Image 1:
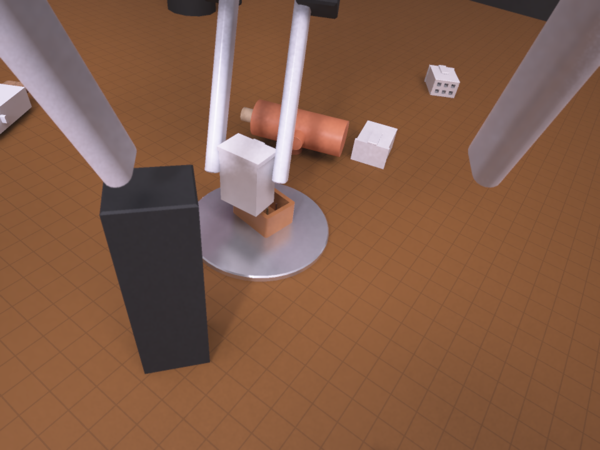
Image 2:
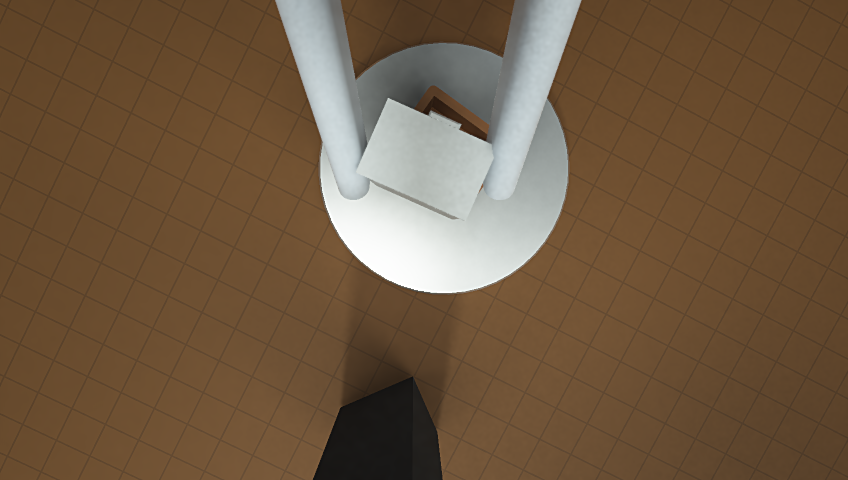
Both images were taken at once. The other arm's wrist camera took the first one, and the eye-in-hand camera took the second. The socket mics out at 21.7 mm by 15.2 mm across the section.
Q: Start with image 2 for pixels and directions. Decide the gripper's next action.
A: Twist the grasped connector 11 degrees clockwise, as seen from its back end. Move the grasped connector 0.65 cm right and 0.85 cm up in the image. Then guide it straight in.

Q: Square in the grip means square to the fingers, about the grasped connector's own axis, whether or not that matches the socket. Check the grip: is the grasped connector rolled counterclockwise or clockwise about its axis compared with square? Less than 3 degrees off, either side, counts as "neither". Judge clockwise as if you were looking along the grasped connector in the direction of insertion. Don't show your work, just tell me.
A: clockwise
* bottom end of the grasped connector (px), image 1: [247, 201]
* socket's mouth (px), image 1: [263, 197]
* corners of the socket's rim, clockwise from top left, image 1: [238, 193], [260, 181], [289, 202], [267, 215]
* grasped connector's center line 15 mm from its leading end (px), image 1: [247, 175]
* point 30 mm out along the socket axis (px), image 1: [267, 147]
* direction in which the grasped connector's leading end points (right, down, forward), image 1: [-0.09, 0.74, 0.66]
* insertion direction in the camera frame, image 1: [-0.11, 0.73, 0.67]
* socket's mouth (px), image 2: [451, 144]
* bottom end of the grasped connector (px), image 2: [426, 176]
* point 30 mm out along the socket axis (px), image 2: [464, 119]
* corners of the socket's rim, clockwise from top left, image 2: [434, 95], [502, 145], [468, 193], [399, 144]
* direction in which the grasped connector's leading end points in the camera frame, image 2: [0.00, -0.04, 1.00]
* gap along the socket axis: 0.32 cm
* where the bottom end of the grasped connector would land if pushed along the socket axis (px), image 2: [425, 177]
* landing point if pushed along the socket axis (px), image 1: [247, 206]
